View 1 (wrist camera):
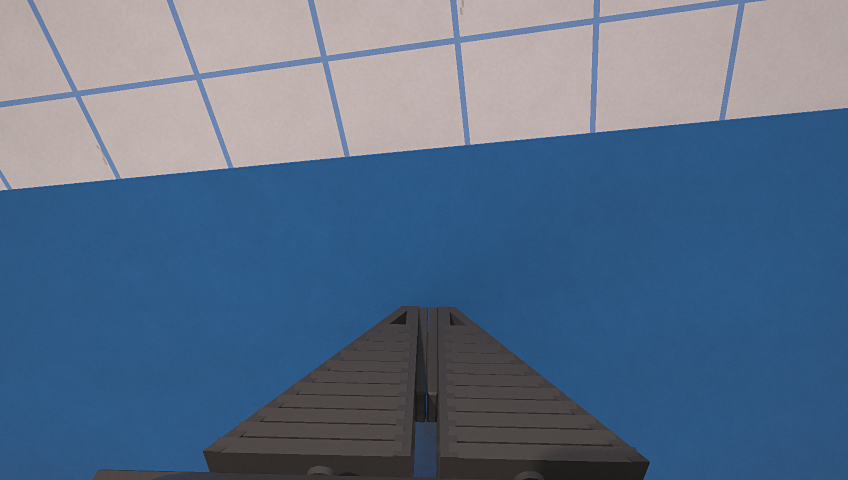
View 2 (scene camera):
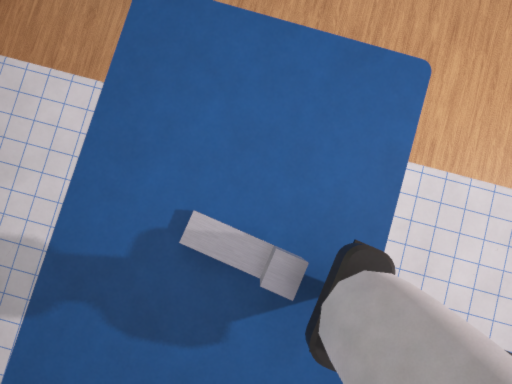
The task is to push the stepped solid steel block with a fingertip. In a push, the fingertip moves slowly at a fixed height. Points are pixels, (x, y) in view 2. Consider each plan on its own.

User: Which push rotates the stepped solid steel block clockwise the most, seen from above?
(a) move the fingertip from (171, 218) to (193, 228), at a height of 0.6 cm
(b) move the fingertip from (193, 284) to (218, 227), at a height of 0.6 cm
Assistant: (b)

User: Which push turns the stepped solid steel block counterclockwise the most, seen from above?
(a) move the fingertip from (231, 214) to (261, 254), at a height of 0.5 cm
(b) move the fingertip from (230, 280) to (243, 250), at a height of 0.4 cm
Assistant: (a)

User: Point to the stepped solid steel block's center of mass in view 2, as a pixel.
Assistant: (263, 261)
